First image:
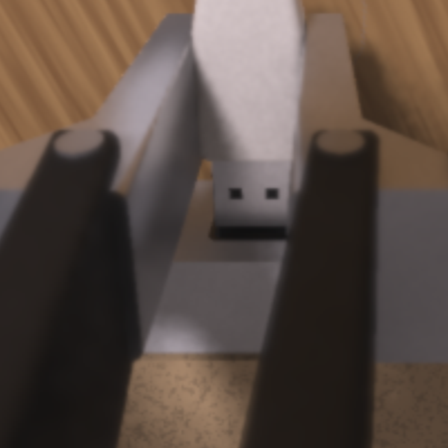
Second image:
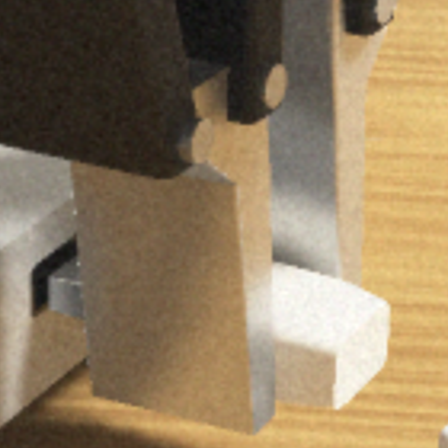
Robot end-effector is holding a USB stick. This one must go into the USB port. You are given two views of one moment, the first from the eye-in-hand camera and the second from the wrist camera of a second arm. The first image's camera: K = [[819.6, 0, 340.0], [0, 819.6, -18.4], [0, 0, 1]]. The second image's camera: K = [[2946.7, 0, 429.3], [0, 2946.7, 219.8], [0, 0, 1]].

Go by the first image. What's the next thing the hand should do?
It's lined up and straight, so slide it straight in.

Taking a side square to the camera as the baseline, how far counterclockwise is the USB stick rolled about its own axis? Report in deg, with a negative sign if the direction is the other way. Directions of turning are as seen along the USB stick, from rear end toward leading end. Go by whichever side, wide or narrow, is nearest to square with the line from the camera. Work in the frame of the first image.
-7

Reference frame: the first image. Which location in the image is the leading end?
x=256, y=219

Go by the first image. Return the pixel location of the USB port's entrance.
x=258, y=227

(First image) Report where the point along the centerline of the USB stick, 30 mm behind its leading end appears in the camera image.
x=250, y=29

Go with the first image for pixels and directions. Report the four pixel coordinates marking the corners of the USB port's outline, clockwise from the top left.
x=219, y=218, x=300, y=218, x=299, y=237, x=214, y=237

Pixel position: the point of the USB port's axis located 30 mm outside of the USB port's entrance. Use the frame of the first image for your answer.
x=252, y=39

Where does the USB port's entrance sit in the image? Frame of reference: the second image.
x=63, y=269

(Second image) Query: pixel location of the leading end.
x=75, y=271

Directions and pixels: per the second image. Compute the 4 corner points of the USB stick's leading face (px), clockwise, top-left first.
x=47, y=275, x=103, y=233, x=102, y=267, x=47, y=310

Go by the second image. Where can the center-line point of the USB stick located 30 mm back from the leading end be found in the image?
x=307, y=339

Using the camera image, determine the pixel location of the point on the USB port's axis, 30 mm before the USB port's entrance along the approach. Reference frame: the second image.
x=294, y=337

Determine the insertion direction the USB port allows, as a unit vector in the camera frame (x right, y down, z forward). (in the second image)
[-0.90, -0.24, 0.36]

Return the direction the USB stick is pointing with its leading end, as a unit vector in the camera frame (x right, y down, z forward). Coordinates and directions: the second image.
[-0.90, -0.25, 0.36]

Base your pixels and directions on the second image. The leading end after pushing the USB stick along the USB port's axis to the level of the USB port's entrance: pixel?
x=64, y=268

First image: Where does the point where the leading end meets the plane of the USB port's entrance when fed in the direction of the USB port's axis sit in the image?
x=257, y=228
